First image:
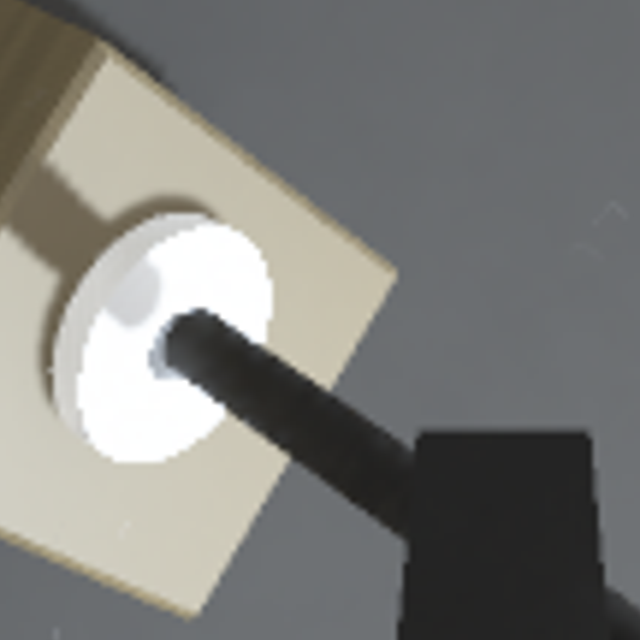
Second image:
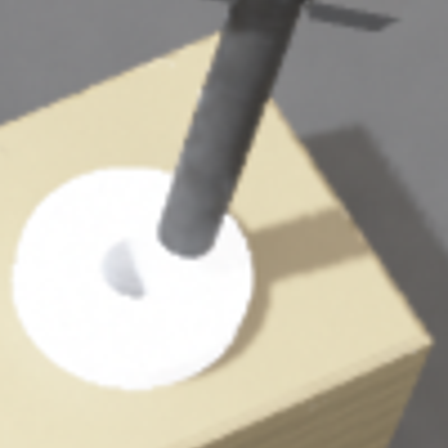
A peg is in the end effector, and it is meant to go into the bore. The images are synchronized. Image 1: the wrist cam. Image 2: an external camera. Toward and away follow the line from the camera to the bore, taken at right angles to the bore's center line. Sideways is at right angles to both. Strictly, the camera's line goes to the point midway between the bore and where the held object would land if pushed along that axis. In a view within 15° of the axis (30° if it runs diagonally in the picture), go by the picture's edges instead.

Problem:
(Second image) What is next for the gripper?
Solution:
Tilt the peg's tail end 7.7° nearer to the camera, pivoting on its tip. Move the peg 3 mm to the left and 2 mm nearer to the camera. Then push it straight in.
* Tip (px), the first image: (192, 341)
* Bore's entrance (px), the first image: (178, 346)
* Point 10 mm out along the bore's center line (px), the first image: (266, 396)
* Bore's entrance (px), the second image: (134, 268)
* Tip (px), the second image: (185, 234)
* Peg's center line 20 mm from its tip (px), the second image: (237, 88)
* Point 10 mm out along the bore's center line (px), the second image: (151, 209)
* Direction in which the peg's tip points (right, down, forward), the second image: [-0.03, 0.50, 0.87]
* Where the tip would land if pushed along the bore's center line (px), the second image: (178, 258)
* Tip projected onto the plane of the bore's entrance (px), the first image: (156, 320)
